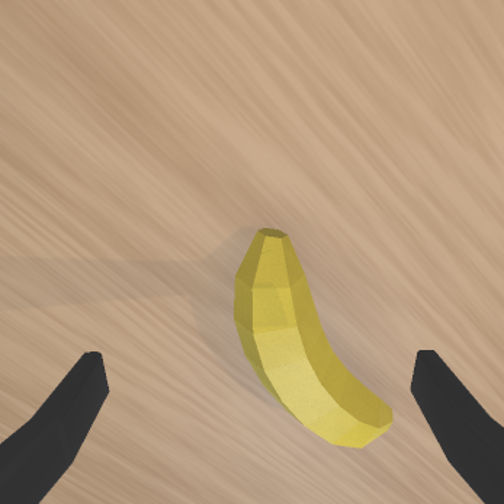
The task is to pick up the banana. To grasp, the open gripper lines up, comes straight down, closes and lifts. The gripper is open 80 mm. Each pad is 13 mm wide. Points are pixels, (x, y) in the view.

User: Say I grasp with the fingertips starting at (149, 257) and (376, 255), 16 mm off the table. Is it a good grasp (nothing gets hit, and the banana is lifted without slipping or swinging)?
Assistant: No.
